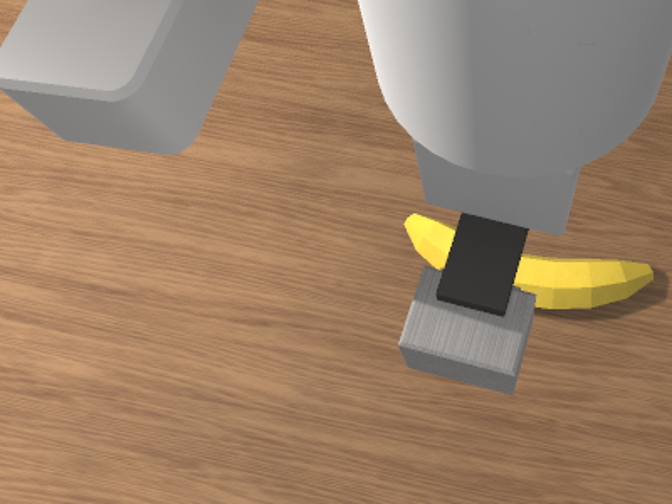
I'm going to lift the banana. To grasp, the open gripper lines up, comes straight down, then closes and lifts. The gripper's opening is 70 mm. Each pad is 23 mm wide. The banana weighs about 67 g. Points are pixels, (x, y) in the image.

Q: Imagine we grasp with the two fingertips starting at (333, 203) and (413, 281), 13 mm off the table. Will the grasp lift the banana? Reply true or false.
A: false
